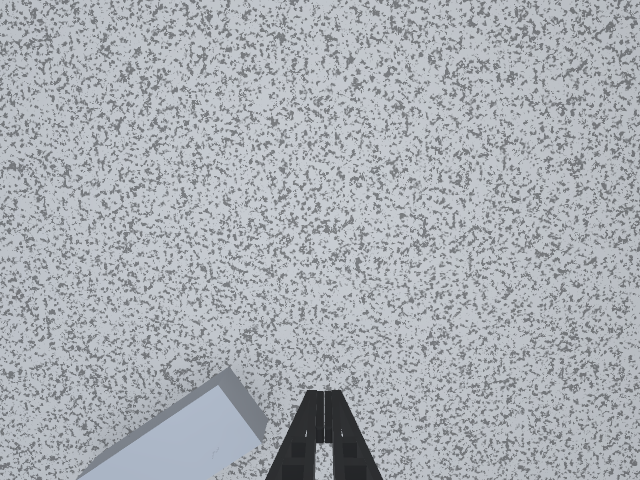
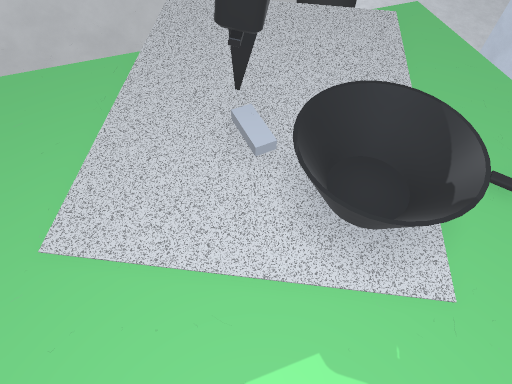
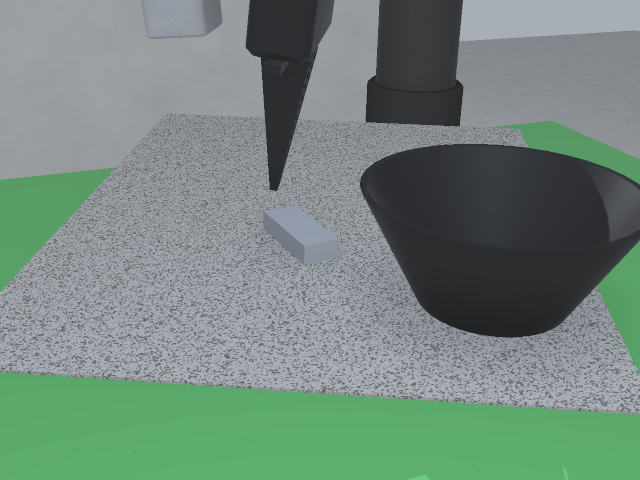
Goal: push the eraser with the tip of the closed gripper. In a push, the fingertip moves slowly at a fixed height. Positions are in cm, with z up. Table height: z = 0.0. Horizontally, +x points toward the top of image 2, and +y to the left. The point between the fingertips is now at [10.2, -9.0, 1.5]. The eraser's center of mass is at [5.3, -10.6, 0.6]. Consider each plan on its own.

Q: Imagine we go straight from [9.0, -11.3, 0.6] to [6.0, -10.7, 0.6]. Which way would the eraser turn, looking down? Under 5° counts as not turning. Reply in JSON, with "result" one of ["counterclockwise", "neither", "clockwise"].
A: {"result": "counterclockwise"}

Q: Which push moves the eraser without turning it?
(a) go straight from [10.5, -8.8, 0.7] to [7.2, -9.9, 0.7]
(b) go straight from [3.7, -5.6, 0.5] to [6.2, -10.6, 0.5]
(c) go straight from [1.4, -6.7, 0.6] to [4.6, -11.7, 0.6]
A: (a)

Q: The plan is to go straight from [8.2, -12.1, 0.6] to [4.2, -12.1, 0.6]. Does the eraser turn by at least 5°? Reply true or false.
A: true

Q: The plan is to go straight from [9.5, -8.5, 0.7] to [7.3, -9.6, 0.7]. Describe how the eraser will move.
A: It slides along with almost no turn.

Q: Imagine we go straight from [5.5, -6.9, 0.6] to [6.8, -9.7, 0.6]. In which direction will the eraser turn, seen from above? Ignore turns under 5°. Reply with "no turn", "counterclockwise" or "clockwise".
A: clockwise

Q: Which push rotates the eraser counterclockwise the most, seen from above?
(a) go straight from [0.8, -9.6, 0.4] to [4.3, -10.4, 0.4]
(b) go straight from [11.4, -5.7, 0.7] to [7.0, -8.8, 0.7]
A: (a)

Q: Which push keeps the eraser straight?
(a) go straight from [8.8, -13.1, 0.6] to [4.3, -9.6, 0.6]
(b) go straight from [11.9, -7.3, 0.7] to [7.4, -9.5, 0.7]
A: (b)
